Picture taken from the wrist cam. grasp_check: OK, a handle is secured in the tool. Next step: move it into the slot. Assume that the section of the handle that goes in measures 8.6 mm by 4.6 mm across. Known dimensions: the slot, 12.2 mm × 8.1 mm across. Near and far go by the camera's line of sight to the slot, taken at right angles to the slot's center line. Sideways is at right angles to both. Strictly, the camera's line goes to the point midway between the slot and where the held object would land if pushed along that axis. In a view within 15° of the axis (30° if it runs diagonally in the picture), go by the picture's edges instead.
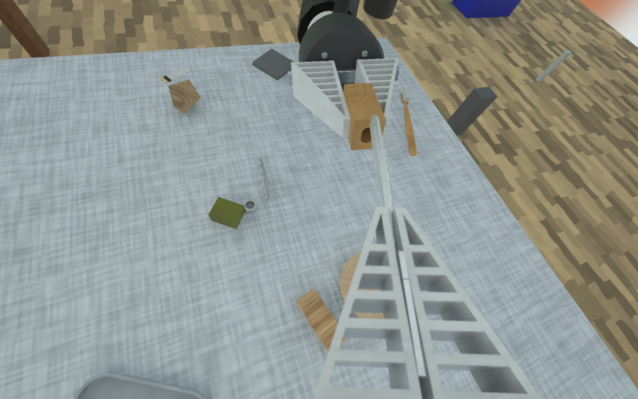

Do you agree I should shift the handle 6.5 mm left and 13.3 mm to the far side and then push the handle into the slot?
No. Swing the handle's tail end 7° right, pivoting on its leading end. Then make that move, and slide it straight in.
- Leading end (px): (373, 118)
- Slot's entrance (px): (367, 135)
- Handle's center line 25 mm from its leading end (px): (378, 148)
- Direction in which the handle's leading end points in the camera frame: [0.03, -0.82, 0.57]
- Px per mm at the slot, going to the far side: 1.2
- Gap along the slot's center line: 2.8 mm
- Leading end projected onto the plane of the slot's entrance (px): (372, 115)
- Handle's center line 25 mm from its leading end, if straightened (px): (384, 146)
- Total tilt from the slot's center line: 7°
